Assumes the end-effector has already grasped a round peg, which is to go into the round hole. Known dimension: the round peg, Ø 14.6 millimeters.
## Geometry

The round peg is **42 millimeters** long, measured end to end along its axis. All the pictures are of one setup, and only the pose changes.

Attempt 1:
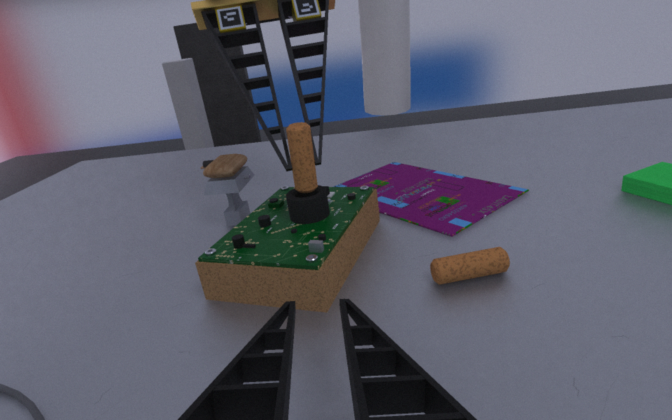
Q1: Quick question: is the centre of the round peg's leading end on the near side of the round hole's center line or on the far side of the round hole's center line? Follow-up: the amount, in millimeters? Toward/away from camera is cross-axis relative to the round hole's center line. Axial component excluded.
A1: Near side, 2.7 mm

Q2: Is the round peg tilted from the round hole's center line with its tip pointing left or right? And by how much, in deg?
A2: Left, 2°

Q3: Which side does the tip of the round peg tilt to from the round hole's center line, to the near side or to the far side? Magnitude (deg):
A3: Far side, 1°
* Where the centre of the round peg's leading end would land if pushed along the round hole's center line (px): x=307, y=193

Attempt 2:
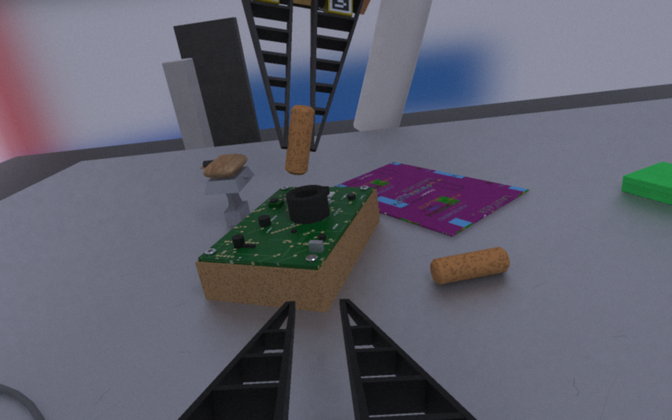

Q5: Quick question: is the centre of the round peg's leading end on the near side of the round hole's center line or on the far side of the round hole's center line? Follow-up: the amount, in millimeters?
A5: Far side, 4.8 mm

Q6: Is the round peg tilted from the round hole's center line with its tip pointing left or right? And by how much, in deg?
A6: Left, 16°

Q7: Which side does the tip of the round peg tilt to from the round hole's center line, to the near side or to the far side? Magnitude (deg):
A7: Near side, 1°
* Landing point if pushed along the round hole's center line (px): x=299, y=190

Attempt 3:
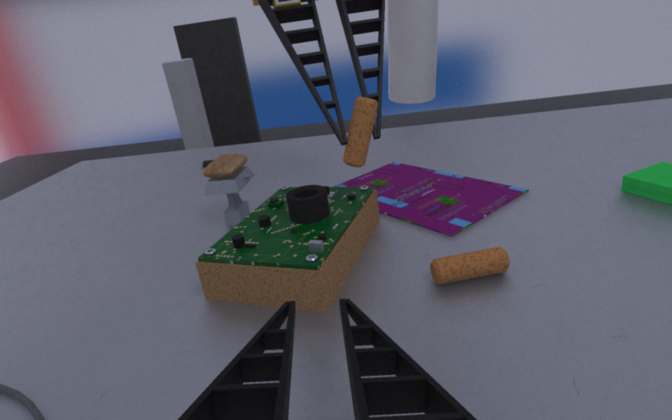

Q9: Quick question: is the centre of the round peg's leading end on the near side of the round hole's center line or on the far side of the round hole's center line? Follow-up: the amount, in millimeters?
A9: Far side, 2.9 mm

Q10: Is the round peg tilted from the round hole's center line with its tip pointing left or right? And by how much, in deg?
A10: Left, 19°

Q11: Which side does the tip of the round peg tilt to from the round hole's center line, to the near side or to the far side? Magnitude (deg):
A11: Near side, 4°
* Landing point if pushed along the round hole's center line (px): x=355, y=183

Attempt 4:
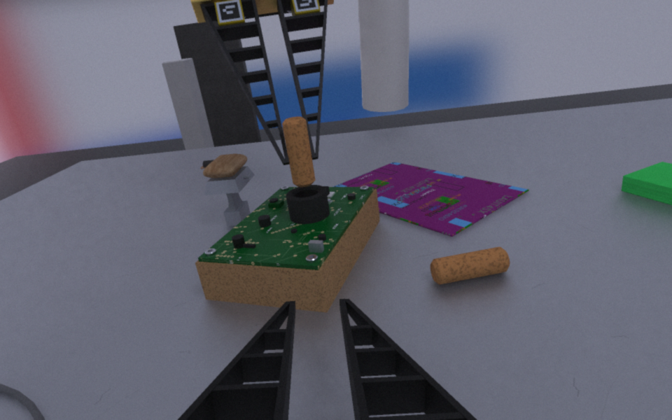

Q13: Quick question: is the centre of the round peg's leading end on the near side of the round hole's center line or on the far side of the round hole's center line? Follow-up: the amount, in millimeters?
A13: Near side, 0.2 mm

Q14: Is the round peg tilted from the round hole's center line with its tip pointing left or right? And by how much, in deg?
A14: 0°

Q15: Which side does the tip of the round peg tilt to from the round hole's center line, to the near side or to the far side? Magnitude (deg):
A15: 0°
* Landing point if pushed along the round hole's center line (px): x=306, y=192

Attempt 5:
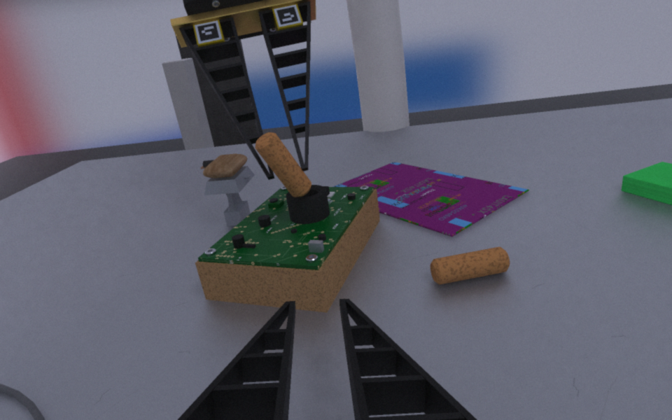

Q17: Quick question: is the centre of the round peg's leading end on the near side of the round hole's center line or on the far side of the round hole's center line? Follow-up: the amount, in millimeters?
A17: Near side, 10.6 mm

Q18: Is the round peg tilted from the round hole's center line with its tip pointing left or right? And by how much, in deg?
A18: Right, 24°

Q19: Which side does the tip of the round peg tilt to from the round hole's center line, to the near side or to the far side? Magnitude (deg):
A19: Far side, 10°
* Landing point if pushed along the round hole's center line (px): x=304, y=198

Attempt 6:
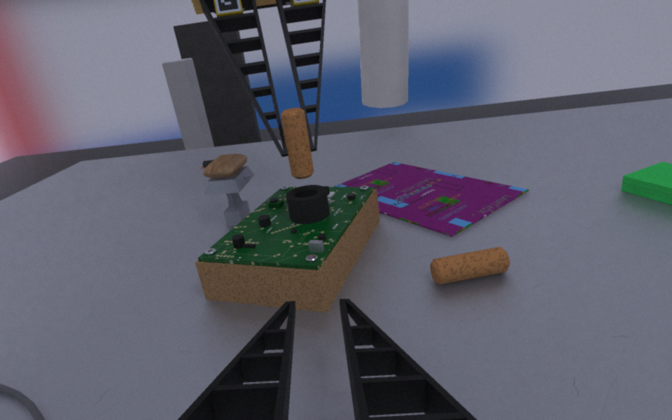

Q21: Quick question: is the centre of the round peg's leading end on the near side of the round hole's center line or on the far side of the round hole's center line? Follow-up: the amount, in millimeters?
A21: 0.0 mm

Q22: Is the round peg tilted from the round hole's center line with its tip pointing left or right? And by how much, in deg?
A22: 0°

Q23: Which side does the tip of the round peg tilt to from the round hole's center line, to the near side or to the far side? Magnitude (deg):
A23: 0°
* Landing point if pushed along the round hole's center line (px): x=306, y=192

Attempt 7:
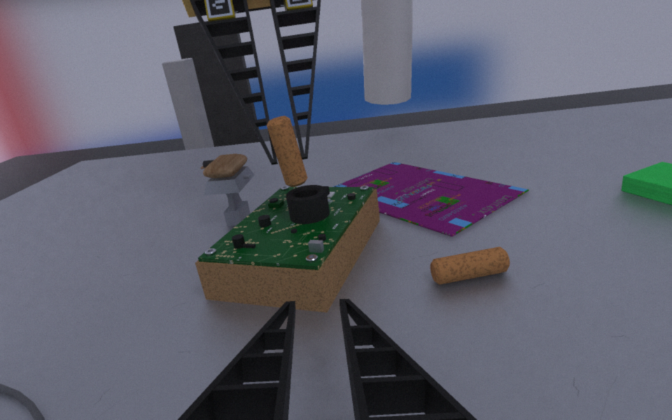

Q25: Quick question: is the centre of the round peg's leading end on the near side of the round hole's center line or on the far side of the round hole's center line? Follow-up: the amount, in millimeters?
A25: Near side, 2.9 mm

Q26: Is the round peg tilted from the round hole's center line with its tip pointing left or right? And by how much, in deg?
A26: Right, 7°

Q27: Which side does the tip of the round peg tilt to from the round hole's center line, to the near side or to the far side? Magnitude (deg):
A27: 0°
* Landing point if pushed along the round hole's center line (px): x=299, y=194

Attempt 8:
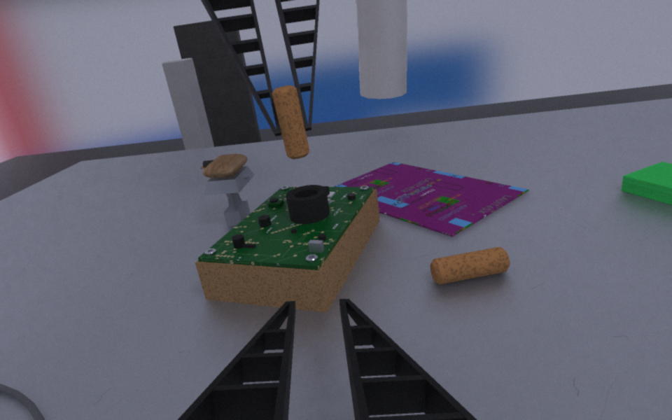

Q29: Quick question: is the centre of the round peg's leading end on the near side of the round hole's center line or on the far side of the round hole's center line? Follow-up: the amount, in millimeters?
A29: Near side, 1.7 mm

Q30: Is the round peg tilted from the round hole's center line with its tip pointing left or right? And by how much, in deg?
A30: Right, 3°

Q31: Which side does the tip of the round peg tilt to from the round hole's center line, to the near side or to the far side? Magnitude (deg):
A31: 0°
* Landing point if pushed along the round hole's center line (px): x=305, y=193
